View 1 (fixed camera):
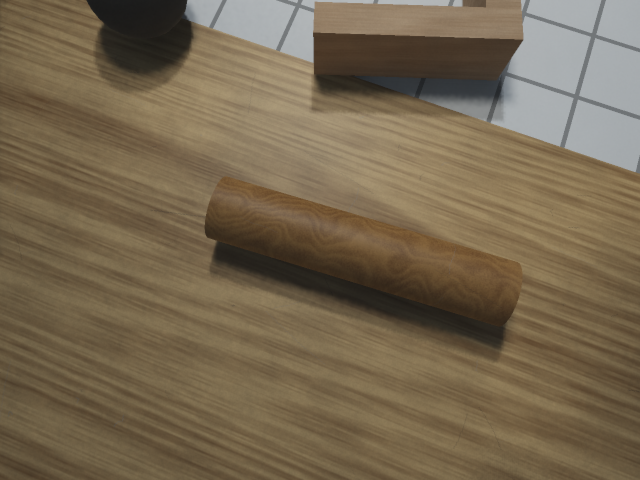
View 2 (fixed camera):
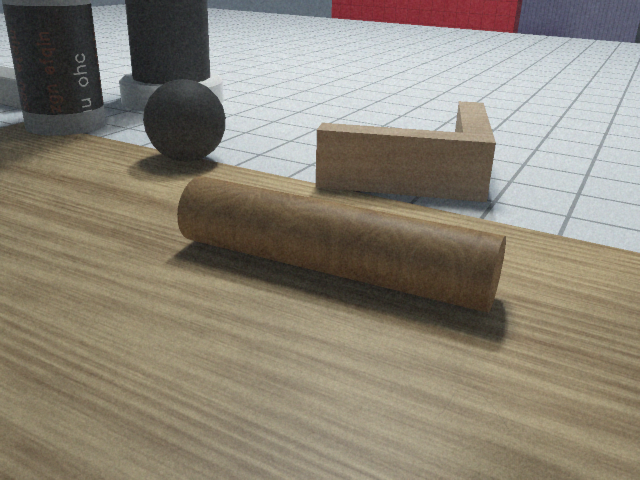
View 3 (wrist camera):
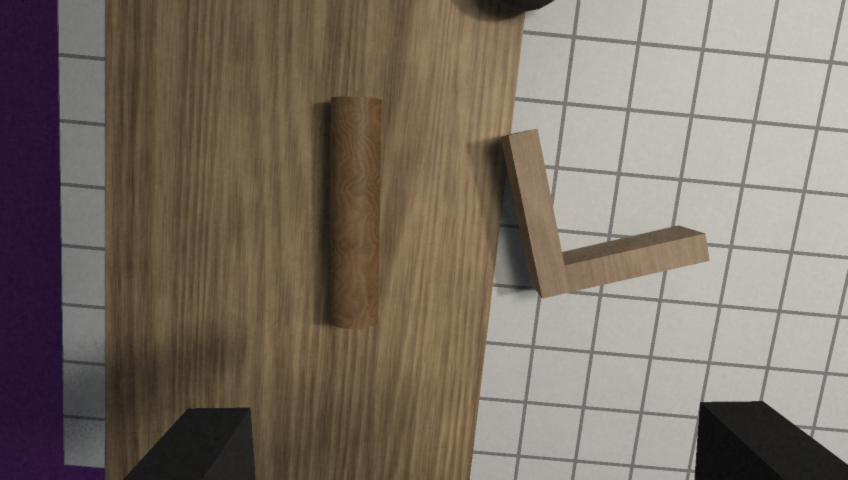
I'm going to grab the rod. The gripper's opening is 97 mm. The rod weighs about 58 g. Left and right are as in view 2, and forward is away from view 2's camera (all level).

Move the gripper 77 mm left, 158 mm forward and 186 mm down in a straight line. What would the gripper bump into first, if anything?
Nothing
